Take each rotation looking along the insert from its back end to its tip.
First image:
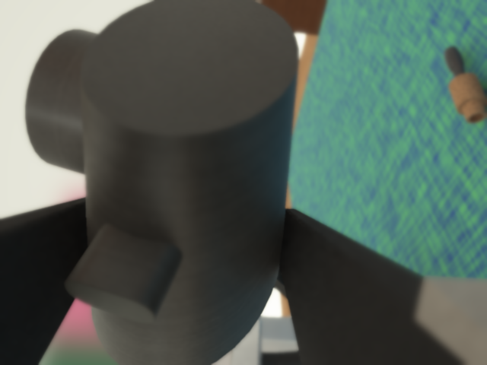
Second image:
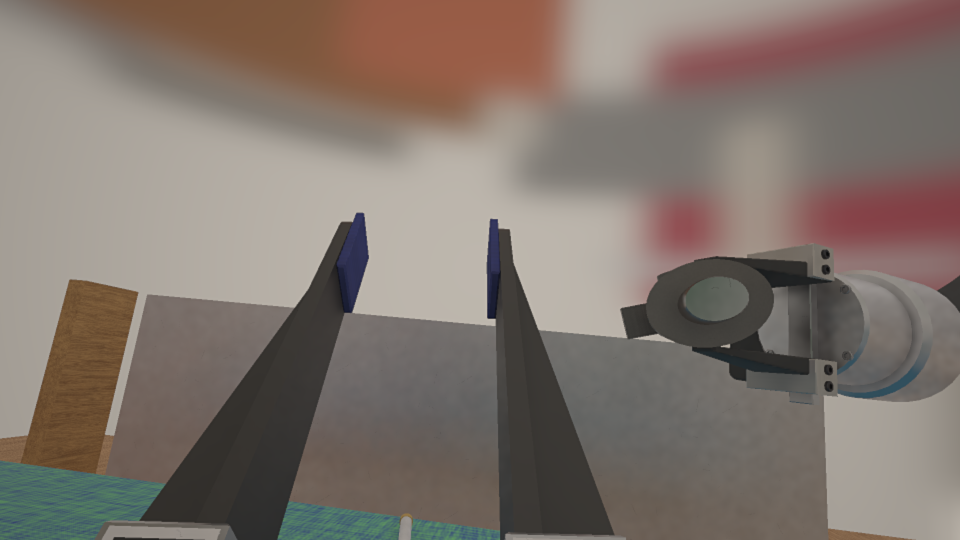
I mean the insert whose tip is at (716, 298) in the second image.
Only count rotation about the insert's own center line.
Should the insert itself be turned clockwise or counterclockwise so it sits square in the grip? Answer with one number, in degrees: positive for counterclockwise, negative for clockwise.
16
